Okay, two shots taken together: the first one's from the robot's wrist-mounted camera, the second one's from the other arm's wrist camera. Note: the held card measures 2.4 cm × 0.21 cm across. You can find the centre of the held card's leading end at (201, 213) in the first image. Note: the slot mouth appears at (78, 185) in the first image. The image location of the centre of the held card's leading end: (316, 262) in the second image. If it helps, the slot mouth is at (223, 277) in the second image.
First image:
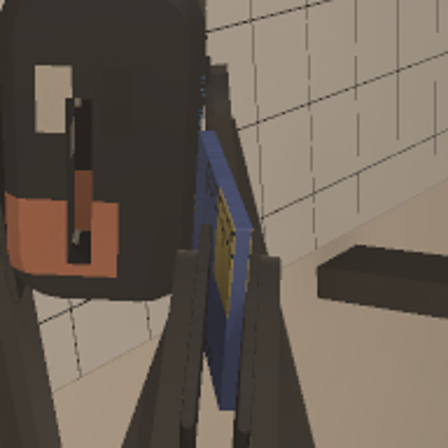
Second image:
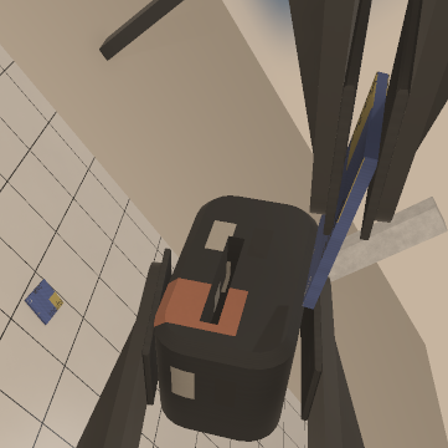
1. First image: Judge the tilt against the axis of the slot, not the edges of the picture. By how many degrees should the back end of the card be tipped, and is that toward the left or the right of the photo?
7°, toward the left.
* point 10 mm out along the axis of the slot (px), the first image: (72, 211)
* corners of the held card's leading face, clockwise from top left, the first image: (198, 129), (214, 129), (203, 290), (189, 290)
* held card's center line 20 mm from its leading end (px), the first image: (221, 278)
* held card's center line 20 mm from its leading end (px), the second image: (351, 178)
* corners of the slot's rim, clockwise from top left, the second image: (228, 235), (245, 238), (217, 324), (199, 321)
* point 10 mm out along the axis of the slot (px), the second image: (225, 241)
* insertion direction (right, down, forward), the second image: [0.00, 0.61, 0.79]
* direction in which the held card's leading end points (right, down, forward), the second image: [-0.12, 0.58, 0.81]
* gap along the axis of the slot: 8.7 mm
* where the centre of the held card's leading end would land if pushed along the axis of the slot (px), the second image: (309, 293)
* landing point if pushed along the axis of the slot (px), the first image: (201, 190)
